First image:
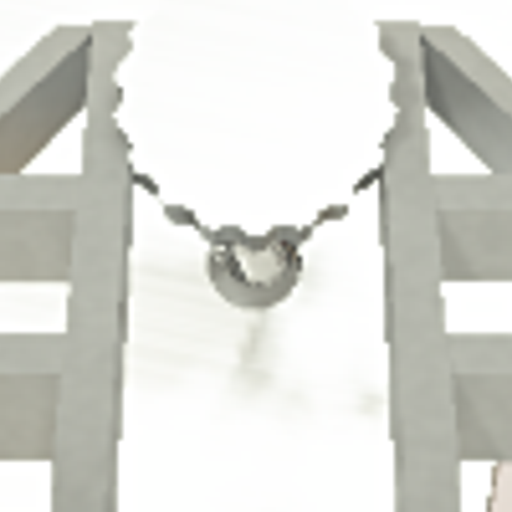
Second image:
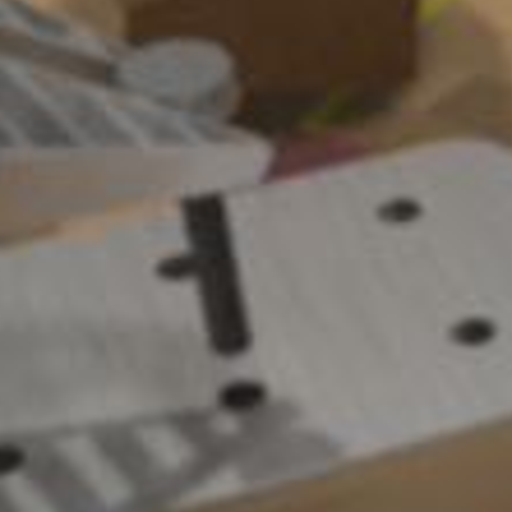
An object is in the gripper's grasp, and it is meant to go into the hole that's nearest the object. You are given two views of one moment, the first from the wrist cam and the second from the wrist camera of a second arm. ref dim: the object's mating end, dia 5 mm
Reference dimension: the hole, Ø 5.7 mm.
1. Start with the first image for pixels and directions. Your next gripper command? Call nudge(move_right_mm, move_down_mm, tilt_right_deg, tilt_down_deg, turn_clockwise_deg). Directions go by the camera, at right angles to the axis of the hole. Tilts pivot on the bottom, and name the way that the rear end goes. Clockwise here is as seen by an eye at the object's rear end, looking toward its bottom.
nudge(0.0, -0.1, 0, 0, 0)

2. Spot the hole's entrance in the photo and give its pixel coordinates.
(254, 263)

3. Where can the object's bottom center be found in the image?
(254, 243)

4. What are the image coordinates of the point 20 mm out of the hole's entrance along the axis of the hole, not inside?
(254, 198)

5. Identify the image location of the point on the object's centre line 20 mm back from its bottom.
(255, 171)

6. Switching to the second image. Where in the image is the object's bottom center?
(231, 346)

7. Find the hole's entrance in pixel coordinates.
(242, 395)

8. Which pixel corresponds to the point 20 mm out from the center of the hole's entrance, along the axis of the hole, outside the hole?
(212, 250)

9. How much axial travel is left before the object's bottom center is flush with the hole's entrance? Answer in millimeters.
7.0 mm

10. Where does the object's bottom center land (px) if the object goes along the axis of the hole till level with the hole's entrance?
(242, 395)

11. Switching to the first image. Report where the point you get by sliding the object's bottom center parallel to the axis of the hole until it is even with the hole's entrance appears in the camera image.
(254, 264)
